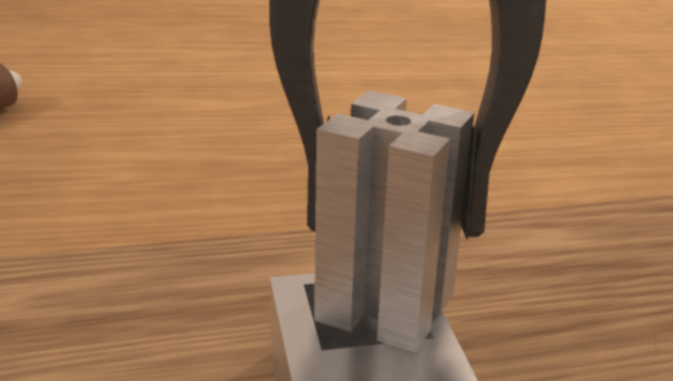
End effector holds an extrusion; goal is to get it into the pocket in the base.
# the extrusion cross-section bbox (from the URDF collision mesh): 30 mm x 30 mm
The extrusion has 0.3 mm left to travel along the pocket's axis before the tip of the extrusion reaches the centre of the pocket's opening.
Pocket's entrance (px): x=366, y=310
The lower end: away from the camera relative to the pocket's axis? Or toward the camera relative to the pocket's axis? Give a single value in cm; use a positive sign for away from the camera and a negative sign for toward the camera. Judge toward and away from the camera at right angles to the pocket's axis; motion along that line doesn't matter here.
0.2
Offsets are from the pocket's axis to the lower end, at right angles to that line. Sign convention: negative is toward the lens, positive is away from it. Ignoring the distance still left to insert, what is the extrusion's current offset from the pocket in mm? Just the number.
2
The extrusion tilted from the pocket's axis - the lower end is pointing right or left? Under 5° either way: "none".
none
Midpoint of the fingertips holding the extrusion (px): x=394, y=229
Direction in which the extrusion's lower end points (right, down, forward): [-0.05, 0.87, 0.49]
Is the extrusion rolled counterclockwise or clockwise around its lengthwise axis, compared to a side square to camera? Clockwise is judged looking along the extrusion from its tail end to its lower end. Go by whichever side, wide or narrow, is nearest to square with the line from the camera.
Clockwise
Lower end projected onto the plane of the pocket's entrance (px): x=386, y=307
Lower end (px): x=386, y=306
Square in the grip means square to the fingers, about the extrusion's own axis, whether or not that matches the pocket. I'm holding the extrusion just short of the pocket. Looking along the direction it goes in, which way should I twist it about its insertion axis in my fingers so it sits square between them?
Counterclockwise
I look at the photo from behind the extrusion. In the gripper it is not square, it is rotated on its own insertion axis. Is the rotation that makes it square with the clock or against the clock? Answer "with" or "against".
against
